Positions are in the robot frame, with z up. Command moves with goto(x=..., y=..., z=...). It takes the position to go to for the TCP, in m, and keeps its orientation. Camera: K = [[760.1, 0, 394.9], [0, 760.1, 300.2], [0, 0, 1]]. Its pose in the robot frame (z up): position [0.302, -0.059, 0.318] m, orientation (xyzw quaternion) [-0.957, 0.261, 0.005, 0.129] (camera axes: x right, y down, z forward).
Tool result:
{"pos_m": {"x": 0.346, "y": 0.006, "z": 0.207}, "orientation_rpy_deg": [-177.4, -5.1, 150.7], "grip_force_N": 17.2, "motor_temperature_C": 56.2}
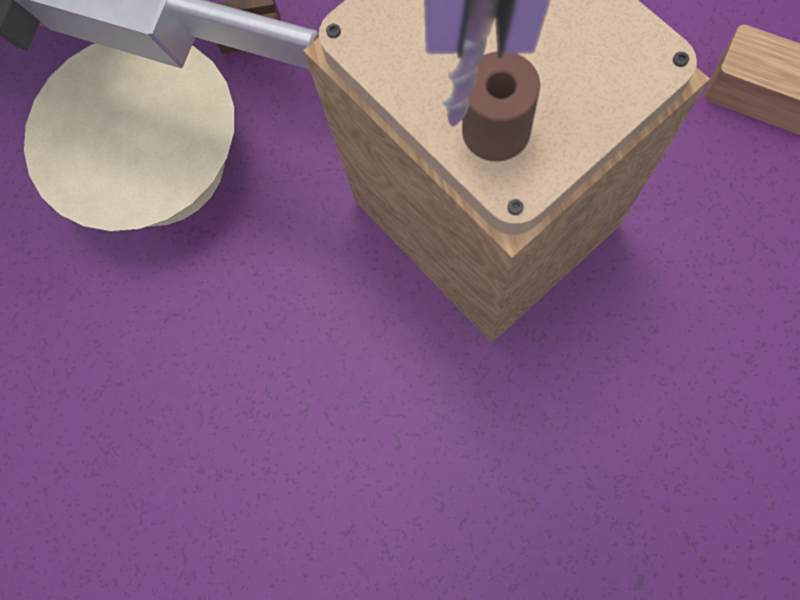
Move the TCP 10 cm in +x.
goto(x=0.446, y=0.006, z=0.207)

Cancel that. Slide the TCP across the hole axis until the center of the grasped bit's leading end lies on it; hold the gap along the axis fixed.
goto(x=0.362, y=0.010, z=0.207)
